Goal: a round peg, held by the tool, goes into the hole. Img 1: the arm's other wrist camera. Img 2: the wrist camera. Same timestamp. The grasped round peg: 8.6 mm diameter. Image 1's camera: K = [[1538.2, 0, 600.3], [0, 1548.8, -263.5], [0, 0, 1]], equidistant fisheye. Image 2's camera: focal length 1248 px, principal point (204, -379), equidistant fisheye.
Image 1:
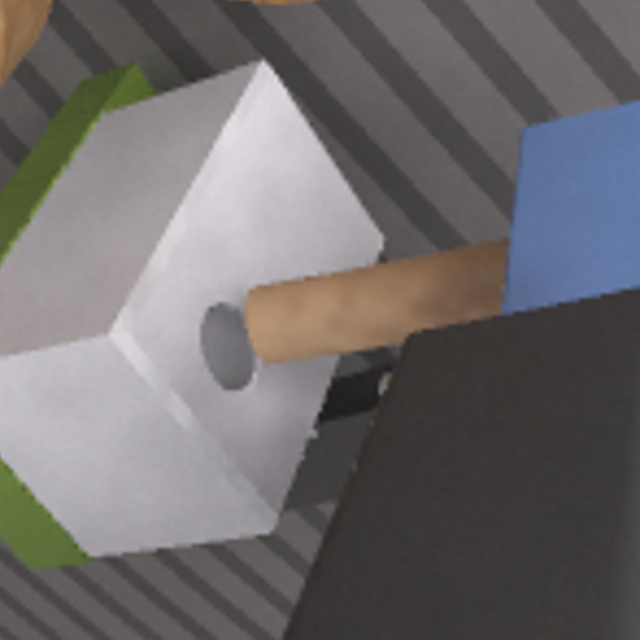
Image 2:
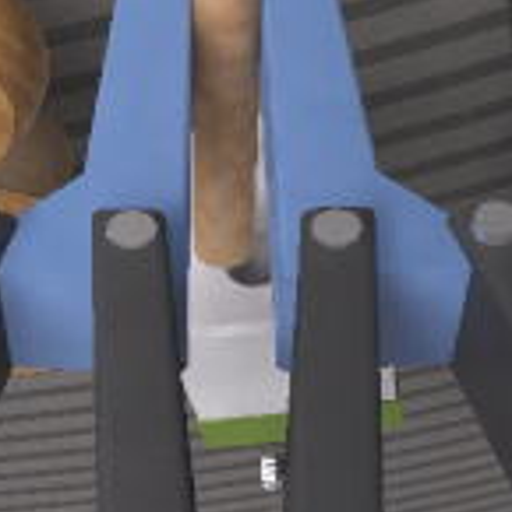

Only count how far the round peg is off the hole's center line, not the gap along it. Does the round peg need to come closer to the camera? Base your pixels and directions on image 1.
No.
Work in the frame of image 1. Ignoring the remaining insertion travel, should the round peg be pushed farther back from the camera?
Yes.
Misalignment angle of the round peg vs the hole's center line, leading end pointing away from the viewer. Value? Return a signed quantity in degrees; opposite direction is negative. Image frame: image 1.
-12
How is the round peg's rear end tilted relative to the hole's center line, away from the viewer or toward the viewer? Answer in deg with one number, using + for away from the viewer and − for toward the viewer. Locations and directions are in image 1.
+12
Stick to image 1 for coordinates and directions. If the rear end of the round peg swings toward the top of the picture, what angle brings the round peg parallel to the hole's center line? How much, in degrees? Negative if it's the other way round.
+4
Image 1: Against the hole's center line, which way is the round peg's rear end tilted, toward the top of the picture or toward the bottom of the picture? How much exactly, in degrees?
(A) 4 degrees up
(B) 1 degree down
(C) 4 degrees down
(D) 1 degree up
C
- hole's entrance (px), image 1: (230, 347)
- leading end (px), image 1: (262, 325)
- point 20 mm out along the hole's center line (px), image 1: (379, 311)
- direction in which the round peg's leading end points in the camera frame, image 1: [-0.96, 0.25, 0.09]
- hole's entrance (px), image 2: (257, 258)
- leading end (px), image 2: (223, 246)
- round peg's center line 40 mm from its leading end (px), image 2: (226, 35)
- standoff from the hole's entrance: 0.008 m
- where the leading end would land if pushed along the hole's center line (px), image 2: (232, 274)
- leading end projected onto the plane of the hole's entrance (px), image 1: (204, 339)
